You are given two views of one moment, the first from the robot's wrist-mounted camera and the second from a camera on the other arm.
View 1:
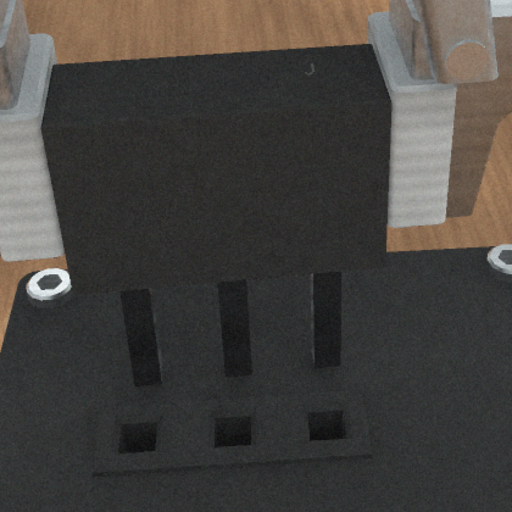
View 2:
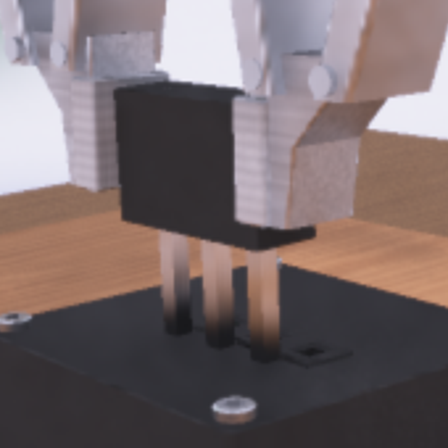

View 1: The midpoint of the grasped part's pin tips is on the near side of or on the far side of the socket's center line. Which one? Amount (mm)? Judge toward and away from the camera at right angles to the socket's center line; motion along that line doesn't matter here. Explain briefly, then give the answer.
View 1: leading end at (238, 366), socket at (232, 427)
View 2: leading end at (220, 345), socket at (268, 335)
Let g be the gap along the axis, d the offset away from view 1's camera, and s the offset to the right in view 1
s ≈ 1.4 mm
In view 1 it looks 7.9 mm out along the axis: 0.64 g + 0.76 d - 0.01 s = 7.9
In view 2 it looks -1.5 mm out along the axis: 0.96 g - 0.19 d + 0.22 s = -1.5
Solving: g = 0.2 mm, d = 10.3 mm
Final answer: Far side, 10.3 mm
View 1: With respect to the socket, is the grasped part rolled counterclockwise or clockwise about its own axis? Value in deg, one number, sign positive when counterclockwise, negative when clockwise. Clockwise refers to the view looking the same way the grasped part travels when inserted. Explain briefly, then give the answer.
Across its leading end, its midline runs from (135, 376) to (339, 356)
Matched to the socket, that would run from (135, 372) to (339, 360)
So it's rolled about 3° counterclockwise
Final answer: 3
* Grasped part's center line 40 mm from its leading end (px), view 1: (219, 119)
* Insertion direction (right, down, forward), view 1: [0.00, 0.83, 0.55]
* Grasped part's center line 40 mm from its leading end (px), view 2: (210, 121)
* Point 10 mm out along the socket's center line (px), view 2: (266, 281)
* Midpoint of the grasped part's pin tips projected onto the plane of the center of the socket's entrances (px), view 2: (220, 346)
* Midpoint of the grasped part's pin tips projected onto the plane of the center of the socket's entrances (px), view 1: (238, 367)
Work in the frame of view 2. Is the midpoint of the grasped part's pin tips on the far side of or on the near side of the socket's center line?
Near side
